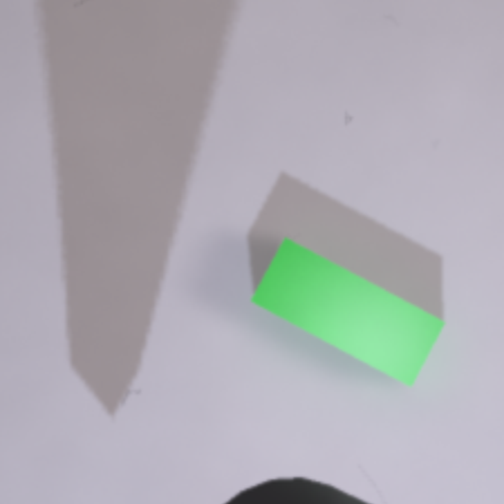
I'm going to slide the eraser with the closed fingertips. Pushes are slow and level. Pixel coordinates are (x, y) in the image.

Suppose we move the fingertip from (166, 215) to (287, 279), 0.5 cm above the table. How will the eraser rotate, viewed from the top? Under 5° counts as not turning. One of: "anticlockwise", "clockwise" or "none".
none
